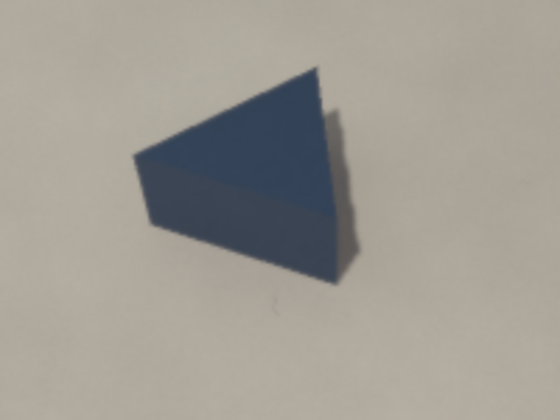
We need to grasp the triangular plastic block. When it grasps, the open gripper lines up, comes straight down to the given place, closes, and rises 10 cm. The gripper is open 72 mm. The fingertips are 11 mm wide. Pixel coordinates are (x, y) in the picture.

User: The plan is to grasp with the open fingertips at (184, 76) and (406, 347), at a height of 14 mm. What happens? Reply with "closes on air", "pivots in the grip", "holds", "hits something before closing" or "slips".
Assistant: holds
